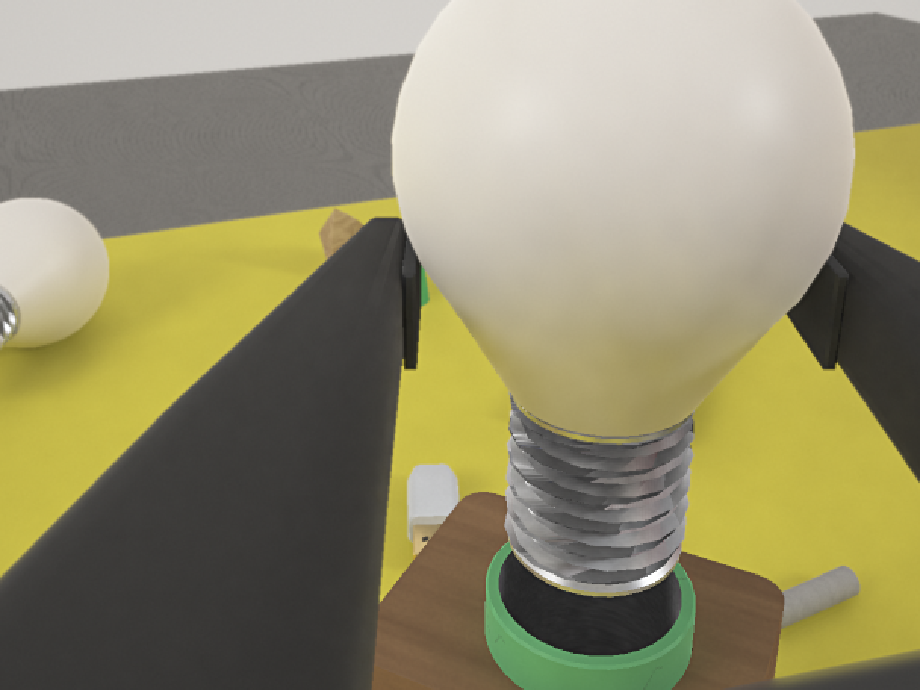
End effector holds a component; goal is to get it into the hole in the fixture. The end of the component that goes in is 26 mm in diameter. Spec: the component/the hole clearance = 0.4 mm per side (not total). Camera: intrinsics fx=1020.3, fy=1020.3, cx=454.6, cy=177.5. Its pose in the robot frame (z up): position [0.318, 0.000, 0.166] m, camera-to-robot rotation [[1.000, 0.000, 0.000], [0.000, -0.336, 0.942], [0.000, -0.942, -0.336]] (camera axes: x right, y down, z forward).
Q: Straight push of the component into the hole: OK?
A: Yes. It's lined up and straight, so slide it straight in.
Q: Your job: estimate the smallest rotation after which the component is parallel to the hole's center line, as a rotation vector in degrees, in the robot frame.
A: [0, 0, 0]
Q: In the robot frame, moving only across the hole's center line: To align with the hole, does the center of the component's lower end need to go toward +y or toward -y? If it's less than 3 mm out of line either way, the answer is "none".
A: none
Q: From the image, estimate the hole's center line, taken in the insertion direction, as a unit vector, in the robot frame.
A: [0.00, 0.00, -1.00]
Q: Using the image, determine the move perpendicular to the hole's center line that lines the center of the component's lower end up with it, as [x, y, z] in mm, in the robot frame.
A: [-0.2, -0.2, 0.0]
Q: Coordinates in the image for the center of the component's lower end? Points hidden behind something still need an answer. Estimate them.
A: (593, 538)
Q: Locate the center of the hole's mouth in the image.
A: (589, 585)
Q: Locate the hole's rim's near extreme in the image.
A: (585, 655)
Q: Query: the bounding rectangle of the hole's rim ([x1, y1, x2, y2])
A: [498, 526, 681, 655]
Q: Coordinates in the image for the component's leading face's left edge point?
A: (513, 529)
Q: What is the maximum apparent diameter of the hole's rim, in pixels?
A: 184
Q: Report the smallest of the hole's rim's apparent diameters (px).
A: 127
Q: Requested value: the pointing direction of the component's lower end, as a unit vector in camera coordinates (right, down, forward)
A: [0.00, 0.94, 0.34]
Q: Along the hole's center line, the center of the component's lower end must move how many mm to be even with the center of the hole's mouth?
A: 8.3 mm
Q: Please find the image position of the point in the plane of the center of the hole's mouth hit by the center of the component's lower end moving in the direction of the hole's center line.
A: (590, 584)
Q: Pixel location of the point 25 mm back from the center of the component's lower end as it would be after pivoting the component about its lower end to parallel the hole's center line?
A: (601, 388)
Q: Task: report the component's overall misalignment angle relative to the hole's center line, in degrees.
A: 0
